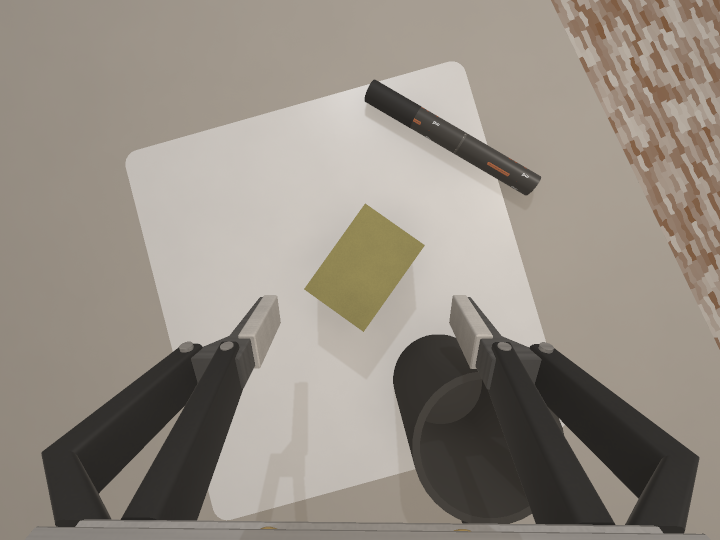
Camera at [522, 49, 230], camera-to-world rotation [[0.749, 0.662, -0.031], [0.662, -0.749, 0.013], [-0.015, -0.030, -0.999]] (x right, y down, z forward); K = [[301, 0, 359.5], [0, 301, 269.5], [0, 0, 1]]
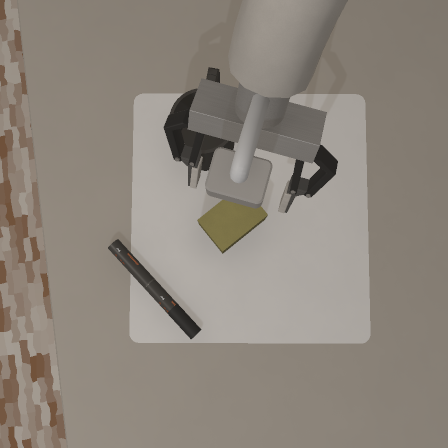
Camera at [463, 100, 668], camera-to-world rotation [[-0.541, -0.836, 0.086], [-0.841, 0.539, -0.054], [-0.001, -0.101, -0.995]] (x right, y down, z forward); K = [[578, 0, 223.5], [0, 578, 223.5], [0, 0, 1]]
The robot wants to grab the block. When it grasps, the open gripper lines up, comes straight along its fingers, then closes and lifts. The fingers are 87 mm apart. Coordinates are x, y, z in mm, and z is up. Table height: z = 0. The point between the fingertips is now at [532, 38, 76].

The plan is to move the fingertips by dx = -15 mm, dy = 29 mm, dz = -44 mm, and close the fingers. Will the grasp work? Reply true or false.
true

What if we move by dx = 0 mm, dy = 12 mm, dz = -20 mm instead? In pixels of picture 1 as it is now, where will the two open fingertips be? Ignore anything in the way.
[302, 290] and [454, 290]

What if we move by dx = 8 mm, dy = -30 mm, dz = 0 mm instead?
[252, 364] and [424, 364]

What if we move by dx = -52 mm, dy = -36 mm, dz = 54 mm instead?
[48, 302] and [306, 302]

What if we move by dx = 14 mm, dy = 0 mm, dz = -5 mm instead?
[302, 326] and [468, 326]

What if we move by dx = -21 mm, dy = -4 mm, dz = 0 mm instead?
[244, 288] and [414, 287]

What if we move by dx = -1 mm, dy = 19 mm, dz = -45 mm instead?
[315, 280] and [448, 279]

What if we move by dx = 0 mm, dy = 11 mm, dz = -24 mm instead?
[303, 291] and [451, 290]

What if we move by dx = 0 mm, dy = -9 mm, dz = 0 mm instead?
[267, 322] and [438, 322]
